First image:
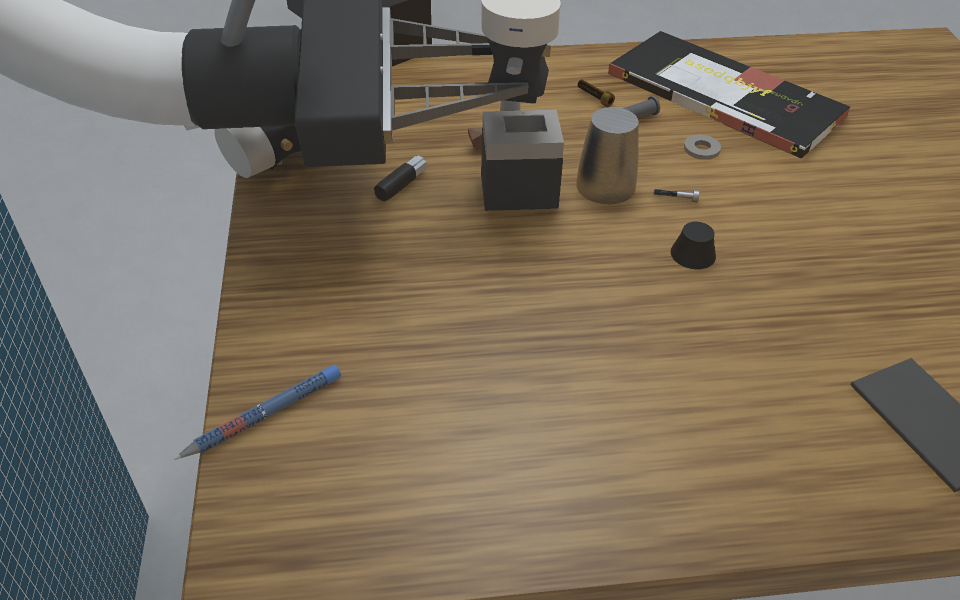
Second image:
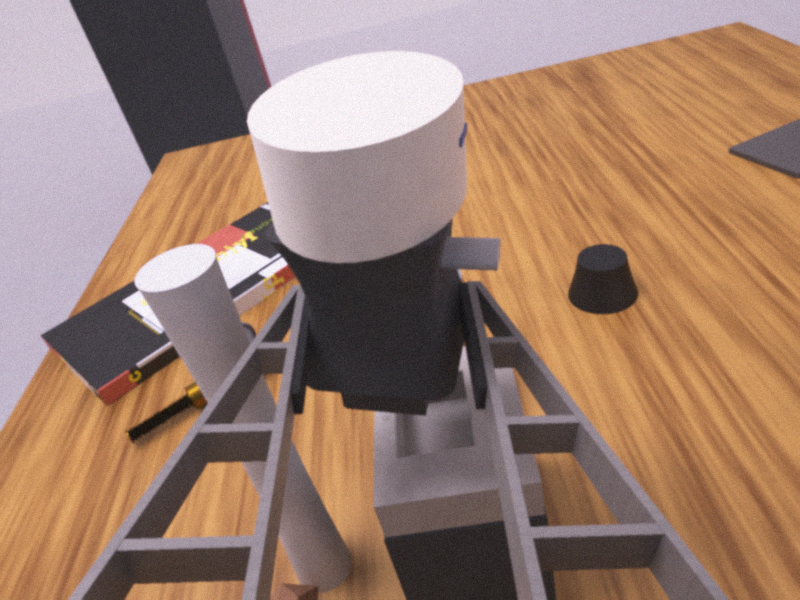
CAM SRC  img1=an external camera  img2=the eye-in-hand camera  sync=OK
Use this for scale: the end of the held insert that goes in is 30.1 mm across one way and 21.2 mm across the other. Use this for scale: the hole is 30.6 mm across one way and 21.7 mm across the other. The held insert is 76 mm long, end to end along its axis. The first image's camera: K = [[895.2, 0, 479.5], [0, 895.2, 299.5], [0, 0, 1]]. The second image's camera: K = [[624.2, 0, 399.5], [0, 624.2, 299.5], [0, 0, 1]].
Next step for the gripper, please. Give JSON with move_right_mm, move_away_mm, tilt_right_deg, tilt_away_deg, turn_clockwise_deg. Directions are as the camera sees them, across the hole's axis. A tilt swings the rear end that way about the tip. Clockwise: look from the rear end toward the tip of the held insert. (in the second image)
{"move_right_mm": 6.6, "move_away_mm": 5.2, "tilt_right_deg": -6, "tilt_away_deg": 2, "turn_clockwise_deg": -14}
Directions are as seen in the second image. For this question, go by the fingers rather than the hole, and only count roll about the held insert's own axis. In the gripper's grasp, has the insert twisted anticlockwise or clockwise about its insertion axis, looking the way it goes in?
Clockwise
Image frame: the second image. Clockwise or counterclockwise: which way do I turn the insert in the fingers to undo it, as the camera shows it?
counterclockwise
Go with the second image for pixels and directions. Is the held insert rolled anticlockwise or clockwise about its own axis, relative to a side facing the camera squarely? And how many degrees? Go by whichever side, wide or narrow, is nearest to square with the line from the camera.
clockwise, 18°
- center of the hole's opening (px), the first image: x=525, y=123
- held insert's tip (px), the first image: x=517, y=93
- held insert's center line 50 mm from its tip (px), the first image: x=519, y=34
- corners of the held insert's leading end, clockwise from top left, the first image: x=500, y=82, x=538, y=86, x=534, y=103, x=496, y=99
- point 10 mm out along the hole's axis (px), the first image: x=525, y=111
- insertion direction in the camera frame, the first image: [-0.01, 0.71, 0.70]
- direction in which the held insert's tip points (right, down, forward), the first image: [0.00, 0.64, 0.77]
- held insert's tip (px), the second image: x=397, y=372
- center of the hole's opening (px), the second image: x=431, y=410
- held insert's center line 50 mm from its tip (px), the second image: x=374, y=208
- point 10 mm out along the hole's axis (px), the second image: x=425, y=386
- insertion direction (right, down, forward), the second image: [0.20, 0.79, 0.58]
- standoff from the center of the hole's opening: 22.6 mm
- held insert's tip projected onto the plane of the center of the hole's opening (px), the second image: x=413, y=428
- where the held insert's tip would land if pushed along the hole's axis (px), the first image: x=516, y=119
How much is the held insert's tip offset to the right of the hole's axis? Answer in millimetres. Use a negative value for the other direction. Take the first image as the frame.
-6.7
